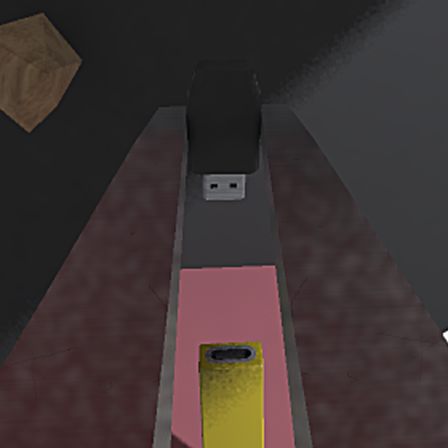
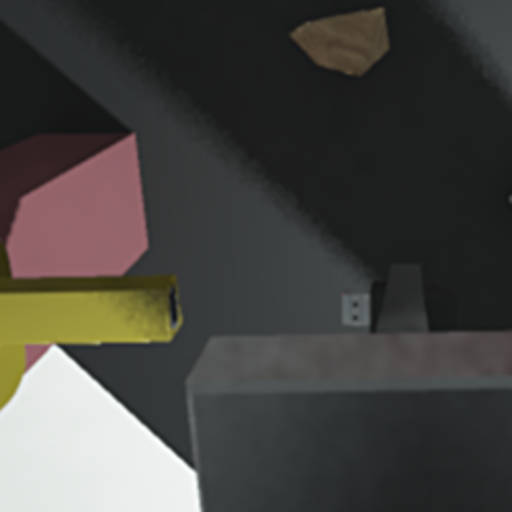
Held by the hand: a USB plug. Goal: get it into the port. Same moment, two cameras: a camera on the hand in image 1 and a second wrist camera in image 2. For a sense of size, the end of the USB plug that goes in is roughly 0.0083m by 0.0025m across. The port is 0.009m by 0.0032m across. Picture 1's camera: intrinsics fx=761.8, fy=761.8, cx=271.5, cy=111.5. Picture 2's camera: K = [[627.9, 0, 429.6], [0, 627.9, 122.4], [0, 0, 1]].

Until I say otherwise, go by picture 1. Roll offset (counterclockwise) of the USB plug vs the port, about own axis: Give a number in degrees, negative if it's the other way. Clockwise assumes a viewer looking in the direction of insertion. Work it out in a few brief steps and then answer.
Across its tip, its midline runs from [202, 196] to [244, 196]
Matched to the port, that would run from [202, 196] to [244, 196]
So it's rolled about 0°
Answer: 0
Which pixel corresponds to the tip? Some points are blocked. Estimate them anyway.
[223, 196]
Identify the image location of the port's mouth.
[230, 354]
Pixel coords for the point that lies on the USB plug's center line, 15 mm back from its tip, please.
[224, 129]
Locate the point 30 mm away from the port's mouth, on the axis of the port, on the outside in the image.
[227, 240]
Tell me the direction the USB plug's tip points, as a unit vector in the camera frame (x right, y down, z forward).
[-0.03, 0.89, 0.46]
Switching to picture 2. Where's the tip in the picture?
[342, 308]
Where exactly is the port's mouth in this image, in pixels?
[173, 307]
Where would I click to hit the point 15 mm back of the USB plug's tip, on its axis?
[403, 310]
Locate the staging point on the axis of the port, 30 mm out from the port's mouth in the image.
[295, 304]
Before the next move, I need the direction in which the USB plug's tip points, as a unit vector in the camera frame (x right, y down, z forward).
[-1.00, -0.03, 0.02]
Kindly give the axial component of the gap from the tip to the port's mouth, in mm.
42.1
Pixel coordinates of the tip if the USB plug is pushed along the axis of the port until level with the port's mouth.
[169, 311]
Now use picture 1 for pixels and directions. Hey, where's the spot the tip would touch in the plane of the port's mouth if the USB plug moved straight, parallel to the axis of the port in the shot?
[228, 364]
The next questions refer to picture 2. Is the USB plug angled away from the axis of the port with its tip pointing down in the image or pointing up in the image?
up
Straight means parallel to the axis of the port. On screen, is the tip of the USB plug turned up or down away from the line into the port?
up
